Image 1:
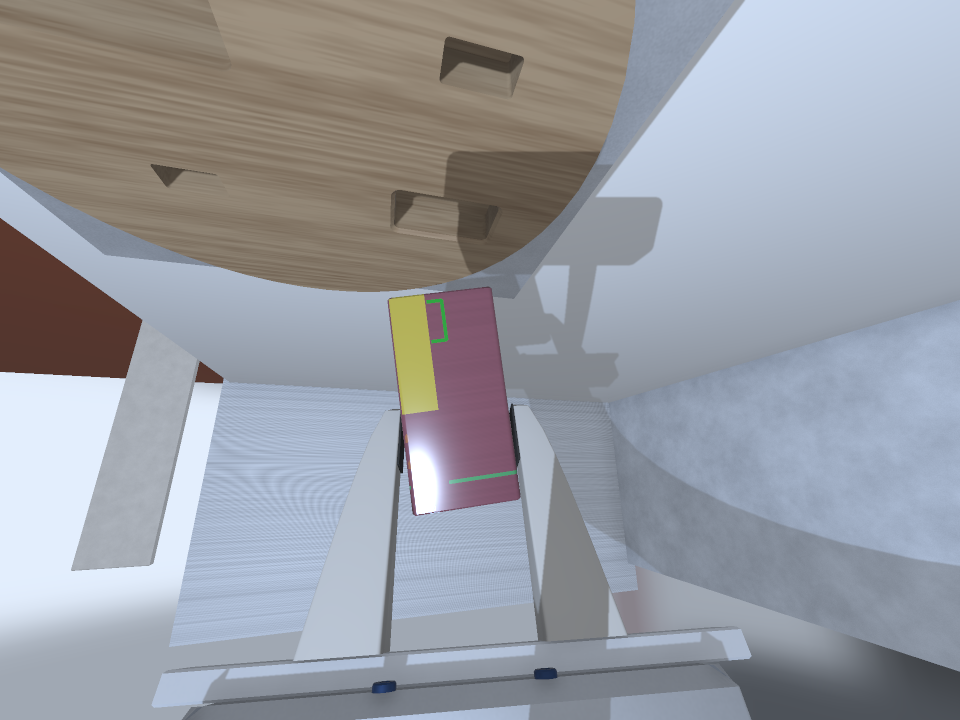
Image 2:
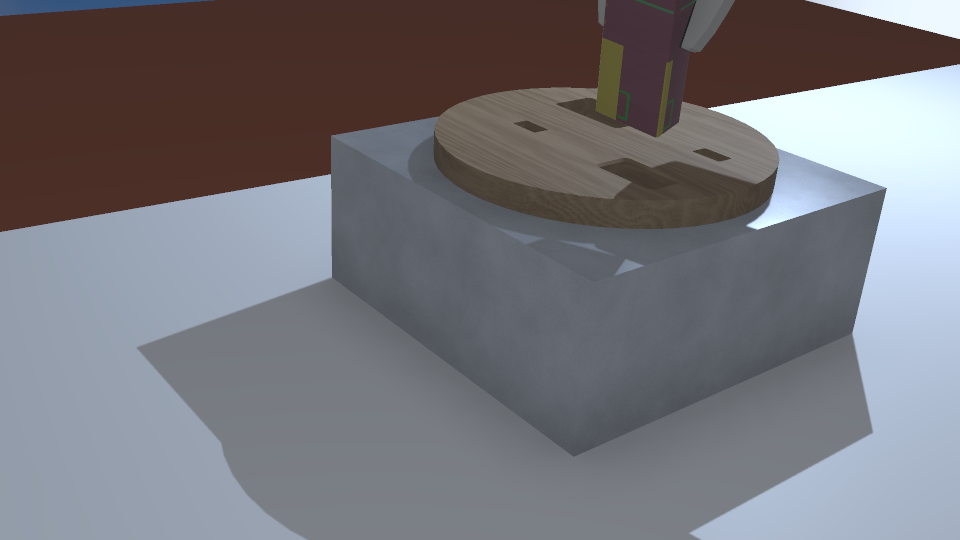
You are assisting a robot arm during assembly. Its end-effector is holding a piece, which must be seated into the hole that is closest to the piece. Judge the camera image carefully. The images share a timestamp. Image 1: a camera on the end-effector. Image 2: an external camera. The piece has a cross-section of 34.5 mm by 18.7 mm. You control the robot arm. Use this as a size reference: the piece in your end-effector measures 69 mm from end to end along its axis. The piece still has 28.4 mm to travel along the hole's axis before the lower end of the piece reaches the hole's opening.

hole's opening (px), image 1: (444,220)
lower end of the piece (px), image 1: (440,298)
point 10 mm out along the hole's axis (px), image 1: (444,244)
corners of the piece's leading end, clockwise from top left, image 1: (388,298), (490,286), (485,299), (397,310)
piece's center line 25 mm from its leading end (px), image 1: (449,369)
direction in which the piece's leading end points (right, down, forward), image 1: [-0.13, -0.99, 0.07]
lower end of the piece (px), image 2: (636,116)
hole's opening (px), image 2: (638,173)
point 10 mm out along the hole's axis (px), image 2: (640,153)
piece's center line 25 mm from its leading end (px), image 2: (642,68)
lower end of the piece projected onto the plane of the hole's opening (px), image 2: (629,175)
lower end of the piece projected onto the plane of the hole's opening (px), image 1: (442,230)

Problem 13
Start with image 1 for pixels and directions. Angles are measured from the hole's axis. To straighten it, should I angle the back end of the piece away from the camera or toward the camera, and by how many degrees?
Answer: Toward the camera, 12 degrees

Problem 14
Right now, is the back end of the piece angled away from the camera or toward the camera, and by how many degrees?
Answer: Away from the camera, 12 degrees

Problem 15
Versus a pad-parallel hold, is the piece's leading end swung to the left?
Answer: yes

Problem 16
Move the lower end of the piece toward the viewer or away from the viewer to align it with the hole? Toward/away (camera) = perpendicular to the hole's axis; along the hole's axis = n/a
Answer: toward

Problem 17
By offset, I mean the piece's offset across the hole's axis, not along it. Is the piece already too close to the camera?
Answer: No

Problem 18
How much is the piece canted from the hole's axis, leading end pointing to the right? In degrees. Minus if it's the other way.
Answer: -8

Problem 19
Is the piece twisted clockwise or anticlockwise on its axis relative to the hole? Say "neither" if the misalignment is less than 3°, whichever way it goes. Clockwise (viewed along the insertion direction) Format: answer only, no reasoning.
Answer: anticlockwise
